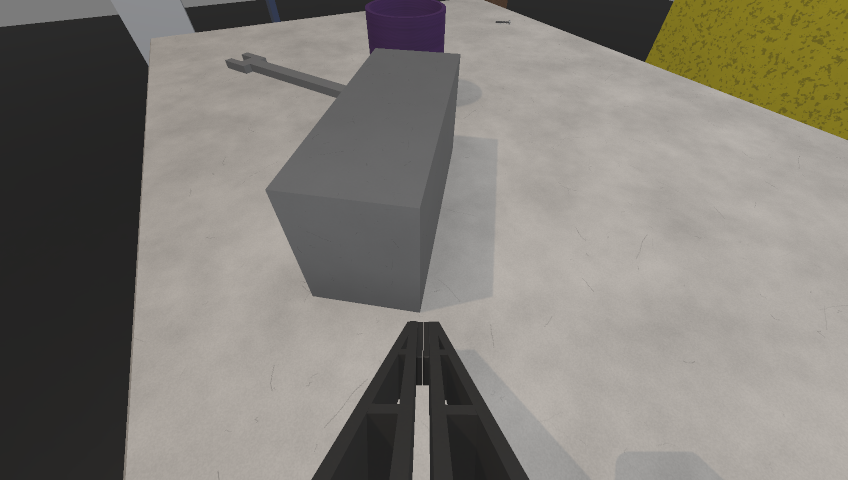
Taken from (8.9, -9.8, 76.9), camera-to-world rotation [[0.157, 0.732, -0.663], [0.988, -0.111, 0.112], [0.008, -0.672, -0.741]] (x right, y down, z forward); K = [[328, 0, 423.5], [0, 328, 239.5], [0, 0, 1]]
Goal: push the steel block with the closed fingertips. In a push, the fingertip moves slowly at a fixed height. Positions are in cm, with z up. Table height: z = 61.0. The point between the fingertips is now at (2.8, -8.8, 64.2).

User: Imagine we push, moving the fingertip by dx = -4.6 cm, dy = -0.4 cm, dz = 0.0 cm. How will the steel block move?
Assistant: It slides along with almost no turn.

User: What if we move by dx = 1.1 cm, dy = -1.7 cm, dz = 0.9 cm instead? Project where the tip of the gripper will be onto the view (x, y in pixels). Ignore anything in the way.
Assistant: (380, 356)

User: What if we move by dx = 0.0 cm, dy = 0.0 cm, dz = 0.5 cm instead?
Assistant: (423, 328)

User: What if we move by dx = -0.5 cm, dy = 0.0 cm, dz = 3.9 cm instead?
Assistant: (421, 268)

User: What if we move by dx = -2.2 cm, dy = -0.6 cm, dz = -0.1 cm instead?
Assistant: (403, 291)

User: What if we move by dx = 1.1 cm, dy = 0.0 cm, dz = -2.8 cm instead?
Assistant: (426, 385)

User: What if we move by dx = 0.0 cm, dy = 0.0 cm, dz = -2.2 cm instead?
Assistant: (422, 355)

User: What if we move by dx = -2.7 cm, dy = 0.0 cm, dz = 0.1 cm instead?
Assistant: (414, 279)
